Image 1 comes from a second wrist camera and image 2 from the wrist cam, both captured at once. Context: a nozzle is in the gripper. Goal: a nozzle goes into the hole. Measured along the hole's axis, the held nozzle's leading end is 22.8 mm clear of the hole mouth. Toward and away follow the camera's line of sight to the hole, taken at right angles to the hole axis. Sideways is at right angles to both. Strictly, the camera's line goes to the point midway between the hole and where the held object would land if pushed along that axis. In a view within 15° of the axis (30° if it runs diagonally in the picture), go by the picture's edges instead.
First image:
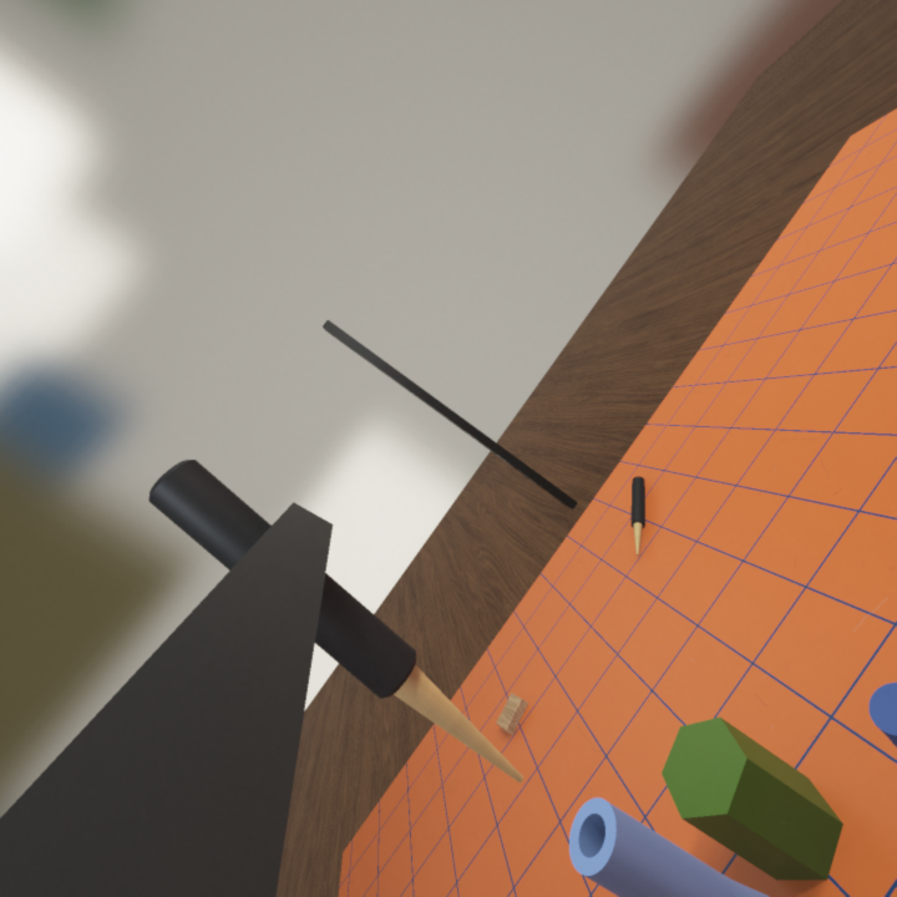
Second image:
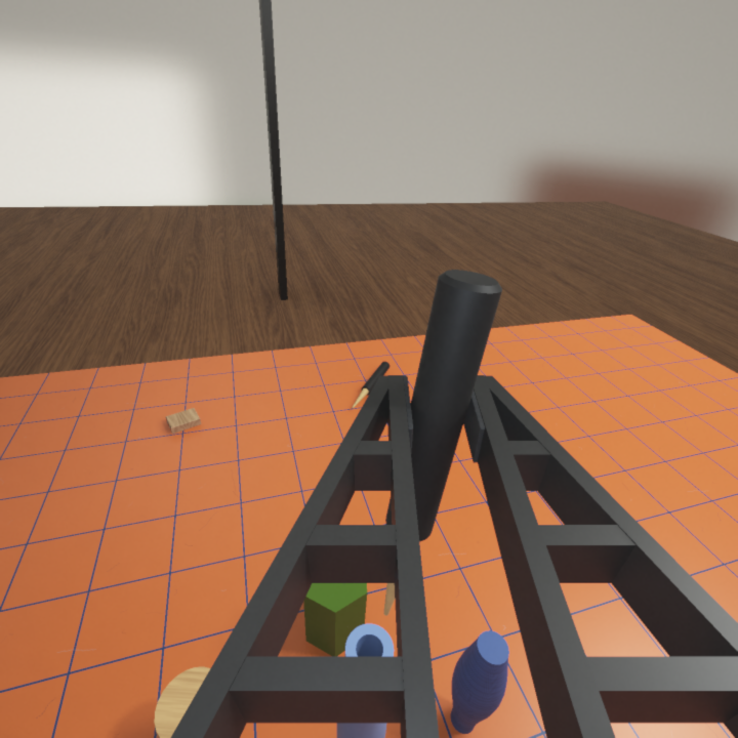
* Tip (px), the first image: [521, 779]
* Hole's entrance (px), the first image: [591, 835]
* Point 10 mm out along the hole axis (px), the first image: [556, 813]
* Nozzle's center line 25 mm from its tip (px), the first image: [433, 704]
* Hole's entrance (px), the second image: [369, 648]
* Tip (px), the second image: [386, 613]
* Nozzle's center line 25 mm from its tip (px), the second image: [401, 551]
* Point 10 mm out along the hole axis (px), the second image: [371, 632]
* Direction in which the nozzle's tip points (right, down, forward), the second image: [-0.14, 0.88, 0.45]
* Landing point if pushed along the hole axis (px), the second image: [380, 652]
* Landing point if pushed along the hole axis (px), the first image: [603, 830]

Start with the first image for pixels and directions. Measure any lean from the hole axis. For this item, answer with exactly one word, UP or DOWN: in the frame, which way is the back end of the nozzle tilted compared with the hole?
UP

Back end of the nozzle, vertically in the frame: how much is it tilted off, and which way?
8°, up

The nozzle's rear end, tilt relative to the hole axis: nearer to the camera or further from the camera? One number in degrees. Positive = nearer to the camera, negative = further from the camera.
-1

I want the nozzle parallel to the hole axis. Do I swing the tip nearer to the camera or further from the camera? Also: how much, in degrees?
1° further

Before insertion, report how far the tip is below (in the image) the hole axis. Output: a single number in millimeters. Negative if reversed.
-1.9

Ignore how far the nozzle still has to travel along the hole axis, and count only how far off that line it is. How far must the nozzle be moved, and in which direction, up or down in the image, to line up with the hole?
1.9 mm down

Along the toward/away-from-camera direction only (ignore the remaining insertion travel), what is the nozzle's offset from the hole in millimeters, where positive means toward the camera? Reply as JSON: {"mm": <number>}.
{"mm": 3.0}

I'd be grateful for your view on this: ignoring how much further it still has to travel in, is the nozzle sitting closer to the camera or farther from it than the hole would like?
closer

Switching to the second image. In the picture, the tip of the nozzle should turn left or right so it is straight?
right

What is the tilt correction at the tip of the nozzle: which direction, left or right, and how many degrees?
Right, 4°

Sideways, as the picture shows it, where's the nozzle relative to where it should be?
Too far right

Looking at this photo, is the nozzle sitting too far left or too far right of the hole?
It's sitting too far right.
